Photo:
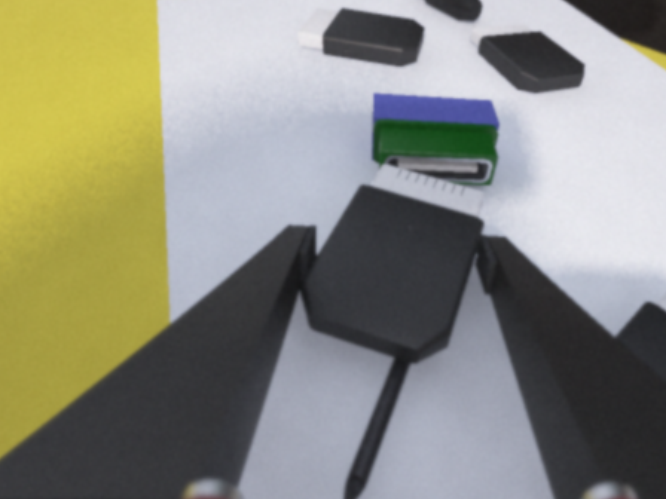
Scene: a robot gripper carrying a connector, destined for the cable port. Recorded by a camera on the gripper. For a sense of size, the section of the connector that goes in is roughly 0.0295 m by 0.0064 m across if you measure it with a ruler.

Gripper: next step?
Swing the connector's tail end 21° right, pivoting on its tip. Move the connector 2.5 mm right and 3.2 mm to the far side. Then push it straight in.
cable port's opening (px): (438, 169)
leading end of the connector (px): (431, 185)
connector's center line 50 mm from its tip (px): (363, 338)
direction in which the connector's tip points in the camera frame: [0.29, -0.68, 0.67]
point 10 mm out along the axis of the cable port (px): (441, 191)
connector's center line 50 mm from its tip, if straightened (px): (451, 345)
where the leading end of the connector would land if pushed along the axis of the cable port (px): (428, 162)
